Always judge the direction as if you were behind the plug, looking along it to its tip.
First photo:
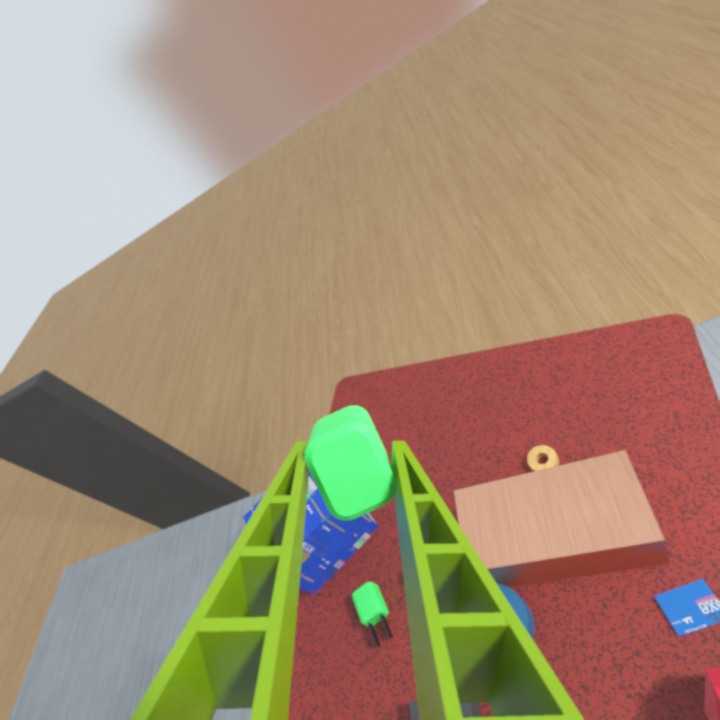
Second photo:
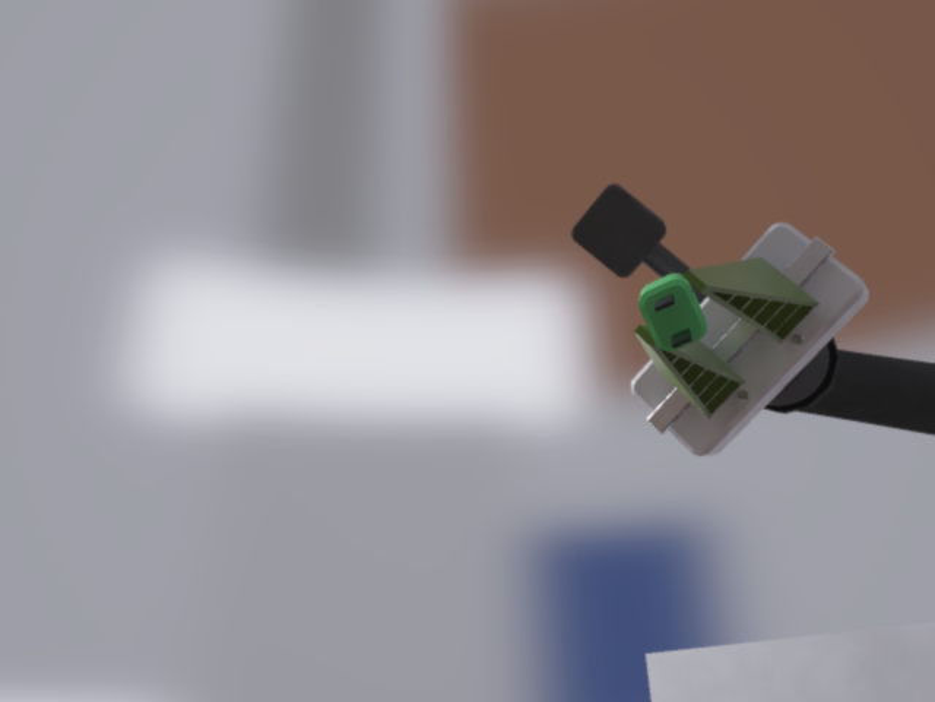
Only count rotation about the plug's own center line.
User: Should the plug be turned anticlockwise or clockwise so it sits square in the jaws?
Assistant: Clockwise
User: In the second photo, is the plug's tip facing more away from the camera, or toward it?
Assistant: Toward
